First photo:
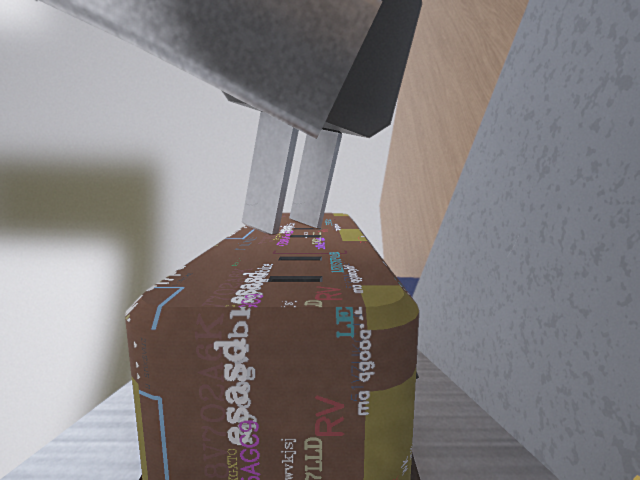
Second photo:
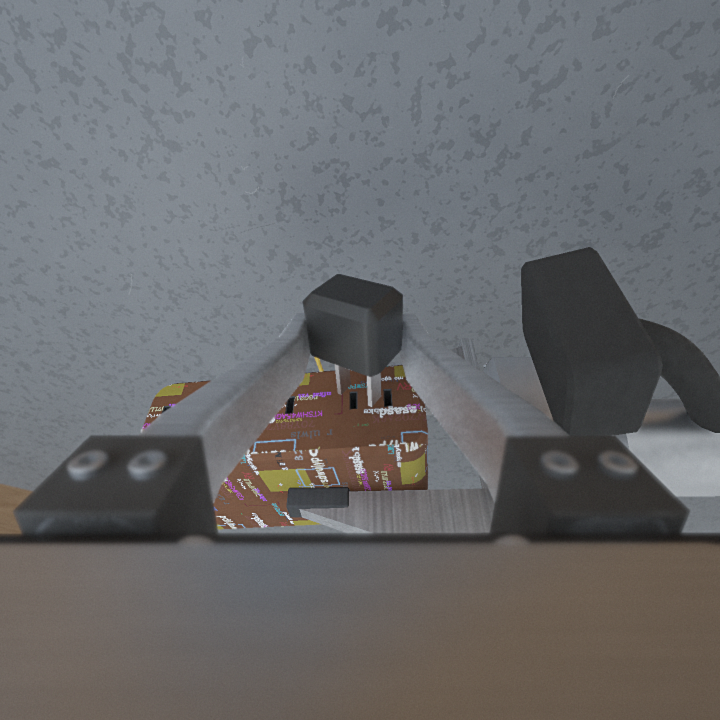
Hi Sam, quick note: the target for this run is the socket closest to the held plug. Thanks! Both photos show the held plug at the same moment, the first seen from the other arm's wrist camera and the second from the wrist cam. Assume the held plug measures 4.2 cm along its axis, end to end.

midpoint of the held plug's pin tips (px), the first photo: x=283, y=227
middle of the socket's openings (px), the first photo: x=298, y=267
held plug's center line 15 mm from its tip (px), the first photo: x=302, y=137
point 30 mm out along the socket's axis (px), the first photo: x=296, y=72
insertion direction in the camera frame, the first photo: [0.00, 0.98, 0.18]
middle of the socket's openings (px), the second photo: x=370, y=398
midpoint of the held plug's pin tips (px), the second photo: x=359, y=395
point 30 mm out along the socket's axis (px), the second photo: x=360, y=344
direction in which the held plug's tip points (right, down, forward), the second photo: [0.05, 0.80, 0.60]
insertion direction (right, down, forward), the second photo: [0.12, 0.64, 0.76]
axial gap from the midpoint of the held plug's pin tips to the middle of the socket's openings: 6 mm
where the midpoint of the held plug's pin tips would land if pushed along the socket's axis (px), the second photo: x=361, y=405
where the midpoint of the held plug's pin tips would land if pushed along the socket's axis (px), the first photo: x=284, y=262

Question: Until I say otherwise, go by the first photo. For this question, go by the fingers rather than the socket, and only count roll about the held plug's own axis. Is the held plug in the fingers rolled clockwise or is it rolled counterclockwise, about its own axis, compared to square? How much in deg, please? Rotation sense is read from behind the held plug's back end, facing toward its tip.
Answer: clockwise, 32.7°

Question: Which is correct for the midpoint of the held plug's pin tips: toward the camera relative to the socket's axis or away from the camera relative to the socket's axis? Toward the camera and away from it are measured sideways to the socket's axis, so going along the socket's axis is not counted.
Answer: away

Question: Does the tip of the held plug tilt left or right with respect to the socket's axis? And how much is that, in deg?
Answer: left, 12.3°

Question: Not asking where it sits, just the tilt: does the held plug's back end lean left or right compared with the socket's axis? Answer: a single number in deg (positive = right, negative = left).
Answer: 12.3

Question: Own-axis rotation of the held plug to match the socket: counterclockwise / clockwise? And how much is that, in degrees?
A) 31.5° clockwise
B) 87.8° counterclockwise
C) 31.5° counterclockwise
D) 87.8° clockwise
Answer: C

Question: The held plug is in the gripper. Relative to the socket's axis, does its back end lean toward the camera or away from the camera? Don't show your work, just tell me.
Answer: toward

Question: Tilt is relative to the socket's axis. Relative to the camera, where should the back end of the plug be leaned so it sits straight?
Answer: Away from the camera

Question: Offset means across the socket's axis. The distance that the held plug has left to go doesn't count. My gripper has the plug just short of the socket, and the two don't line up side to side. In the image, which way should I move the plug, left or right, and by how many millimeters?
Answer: Right, 2 mm

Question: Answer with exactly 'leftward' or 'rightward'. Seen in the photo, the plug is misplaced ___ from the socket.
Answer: leftward

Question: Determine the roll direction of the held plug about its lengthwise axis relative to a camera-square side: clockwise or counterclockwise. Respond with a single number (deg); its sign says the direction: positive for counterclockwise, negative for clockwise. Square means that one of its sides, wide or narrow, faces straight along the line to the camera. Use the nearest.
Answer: -35.1

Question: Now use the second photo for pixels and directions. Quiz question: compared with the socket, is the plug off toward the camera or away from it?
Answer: Toward it

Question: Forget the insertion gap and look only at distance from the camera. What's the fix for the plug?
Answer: Move it away from the camera.
